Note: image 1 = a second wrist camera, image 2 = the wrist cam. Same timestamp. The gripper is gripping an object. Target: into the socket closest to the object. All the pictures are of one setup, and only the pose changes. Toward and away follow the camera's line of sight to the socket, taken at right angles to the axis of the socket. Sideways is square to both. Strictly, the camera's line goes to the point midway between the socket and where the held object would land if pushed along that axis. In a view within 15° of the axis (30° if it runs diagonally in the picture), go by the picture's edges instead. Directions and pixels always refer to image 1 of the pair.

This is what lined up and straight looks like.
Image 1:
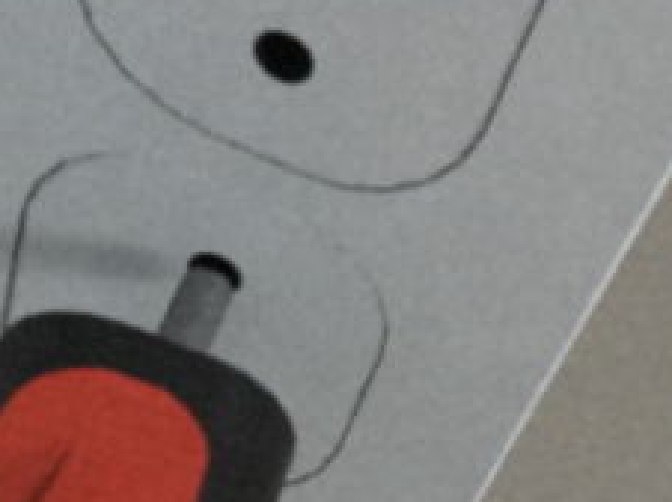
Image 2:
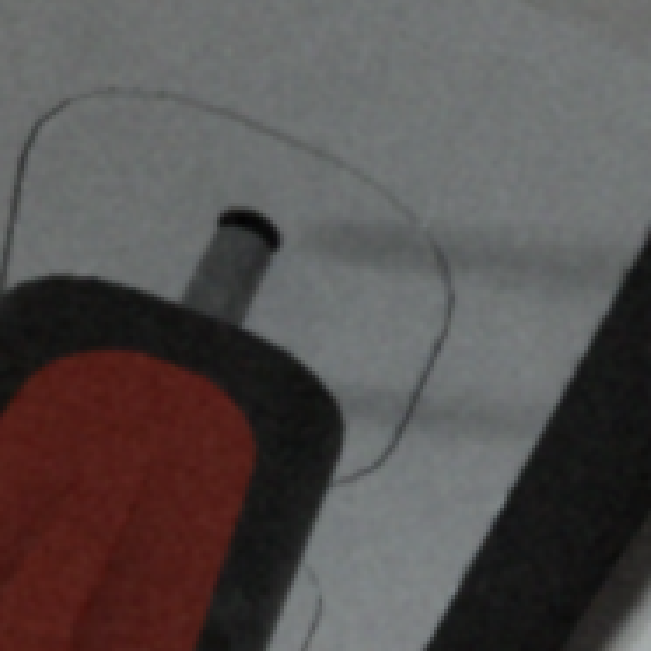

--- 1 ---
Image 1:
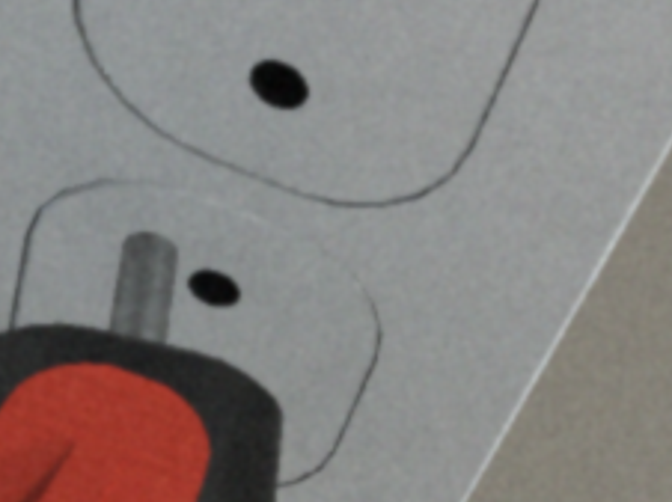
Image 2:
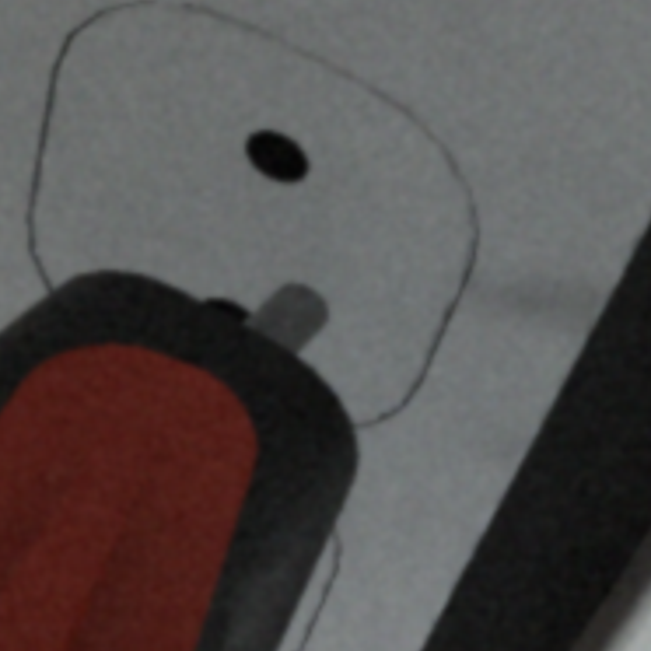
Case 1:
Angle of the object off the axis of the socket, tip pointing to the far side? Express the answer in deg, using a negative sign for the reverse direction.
-7
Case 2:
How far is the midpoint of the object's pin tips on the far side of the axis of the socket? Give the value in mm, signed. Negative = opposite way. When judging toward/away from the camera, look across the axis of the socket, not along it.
-9
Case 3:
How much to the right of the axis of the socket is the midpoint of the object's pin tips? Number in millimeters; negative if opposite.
-6
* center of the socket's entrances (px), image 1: [193, 353]

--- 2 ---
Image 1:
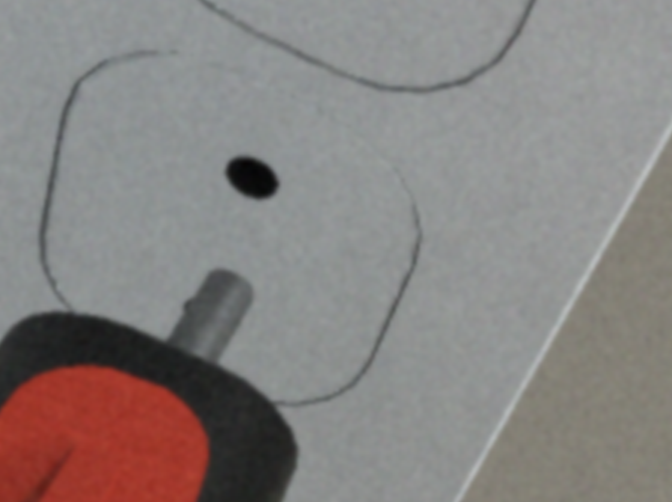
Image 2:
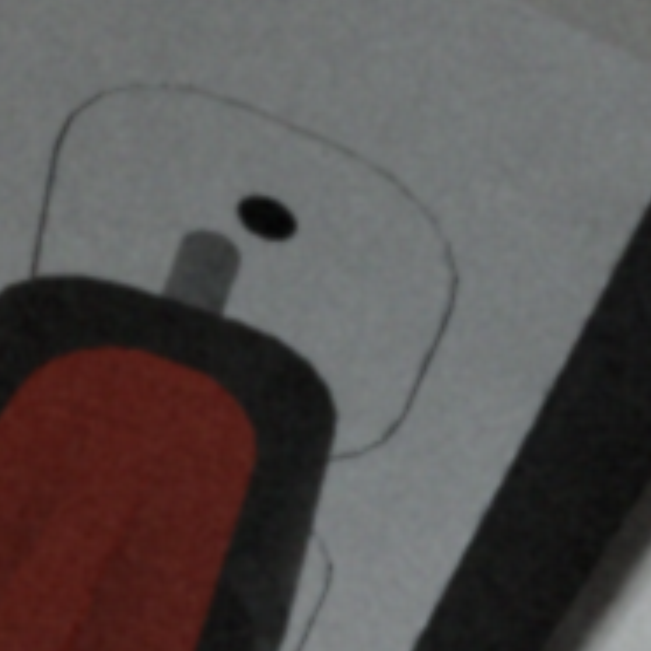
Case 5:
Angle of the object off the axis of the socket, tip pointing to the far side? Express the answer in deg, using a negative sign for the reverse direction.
-4
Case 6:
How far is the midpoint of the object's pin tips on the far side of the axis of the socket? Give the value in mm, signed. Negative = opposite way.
3
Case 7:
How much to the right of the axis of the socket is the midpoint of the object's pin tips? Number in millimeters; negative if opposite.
2
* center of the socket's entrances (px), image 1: [229, 249]
